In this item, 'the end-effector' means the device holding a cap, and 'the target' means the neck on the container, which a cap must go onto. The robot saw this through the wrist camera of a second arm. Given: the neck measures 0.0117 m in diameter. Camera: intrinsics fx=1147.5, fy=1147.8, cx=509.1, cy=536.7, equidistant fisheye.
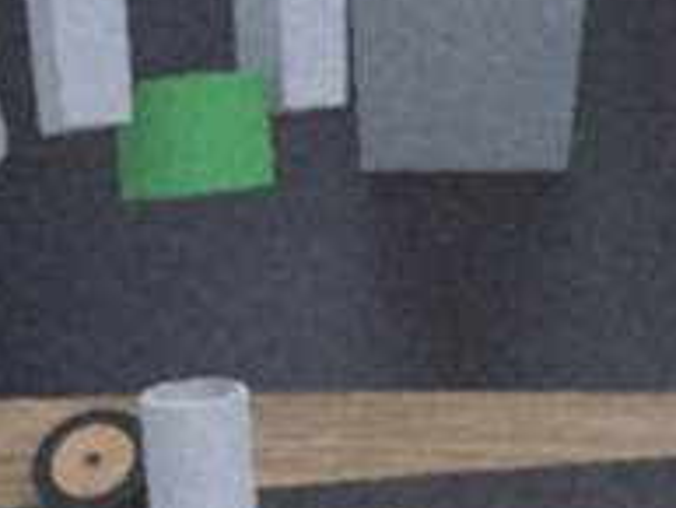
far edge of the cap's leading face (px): [197, 190]

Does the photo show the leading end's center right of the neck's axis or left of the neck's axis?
right

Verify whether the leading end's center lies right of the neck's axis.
yes
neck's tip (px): [193, 391]
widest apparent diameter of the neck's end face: 108 px
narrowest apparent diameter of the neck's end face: 23 px
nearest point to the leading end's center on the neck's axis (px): [182, 193]
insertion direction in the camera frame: [0.00, 0.94, 0.34]
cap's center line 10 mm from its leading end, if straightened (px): [194, 97]
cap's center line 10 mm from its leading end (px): [191, 97]
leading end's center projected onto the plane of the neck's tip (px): [208, 390]
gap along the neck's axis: 21.2 mm

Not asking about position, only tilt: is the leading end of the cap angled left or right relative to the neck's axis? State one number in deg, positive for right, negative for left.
2
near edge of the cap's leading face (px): [198, 194]
